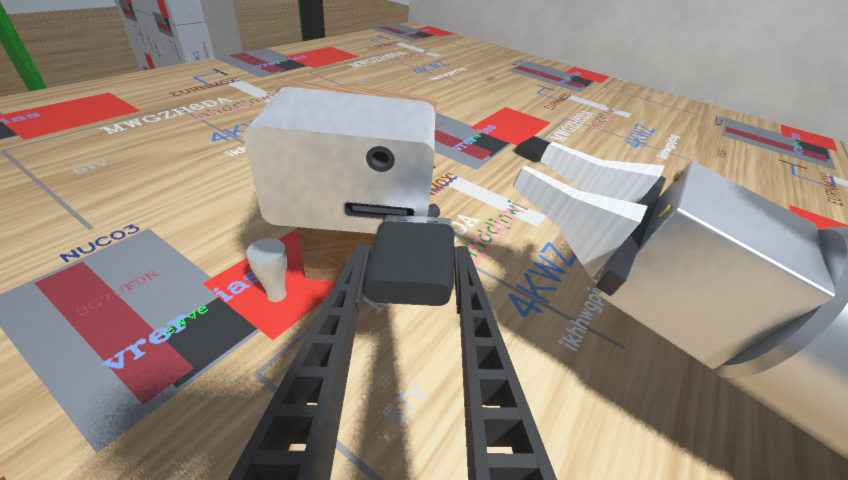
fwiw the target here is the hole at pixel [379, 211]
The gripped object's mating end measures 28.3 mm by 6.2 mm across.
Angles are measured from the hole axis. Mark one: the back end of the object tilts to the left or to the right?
left
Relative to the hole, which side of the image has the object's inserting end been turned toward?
Right
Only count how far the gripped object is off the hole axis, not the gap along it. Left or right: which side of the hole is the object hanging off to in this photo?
right
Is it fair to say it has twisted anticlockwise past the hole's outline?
Yes
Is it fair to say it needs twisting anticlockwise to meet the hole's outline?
No
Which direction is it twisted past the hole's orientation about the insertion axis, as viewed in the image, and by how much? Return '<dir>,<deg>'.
counterclockwise,5.0
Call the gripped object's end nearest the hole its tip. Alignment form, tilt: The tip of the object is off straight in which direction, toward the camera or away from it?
The tip is off straight by 3.2° away from the camera.
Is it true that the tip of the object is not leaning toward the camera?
Yes
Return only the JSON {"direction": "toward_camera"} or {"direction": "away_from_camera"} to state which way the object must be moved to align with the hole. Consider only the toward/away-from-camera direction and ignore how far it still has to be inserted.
{"direction": "toward_camera"}
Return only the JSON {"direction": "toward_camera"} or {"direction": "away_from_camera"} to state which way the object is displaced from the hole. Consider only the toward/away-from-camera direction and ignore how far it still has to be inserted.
{"direction": "away_from_camera"}
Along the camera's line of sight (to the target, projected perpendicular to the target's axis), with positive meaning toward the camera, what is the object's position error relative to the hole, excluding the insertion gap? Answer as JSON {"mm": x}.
{"mm": -0.8}
